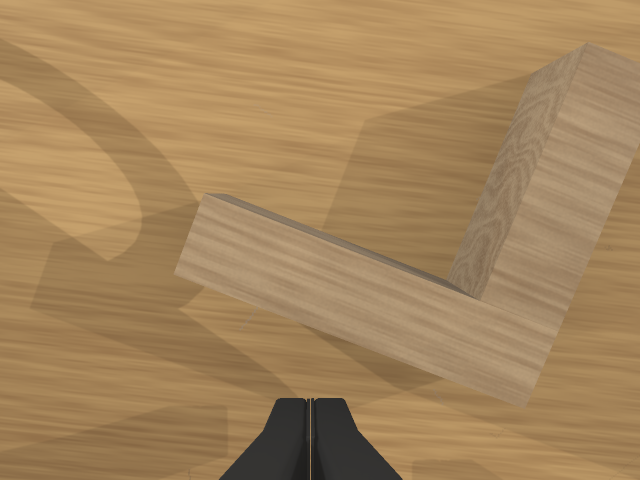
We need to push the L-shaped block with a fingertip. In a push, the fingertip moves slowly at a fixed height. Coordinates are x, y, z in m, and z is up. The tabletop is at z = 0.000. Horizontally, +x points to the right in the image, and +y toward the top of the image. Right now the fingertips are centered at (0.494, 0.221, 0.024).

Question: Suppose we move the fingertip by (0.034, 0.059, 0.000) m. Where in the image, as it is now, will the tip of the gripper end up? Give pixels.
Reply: (435, 212)

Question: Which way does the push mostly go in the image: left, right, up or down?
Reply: up

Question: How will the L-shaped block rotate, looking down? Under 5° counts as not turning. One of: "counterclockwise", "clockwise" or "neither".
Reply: clockwise
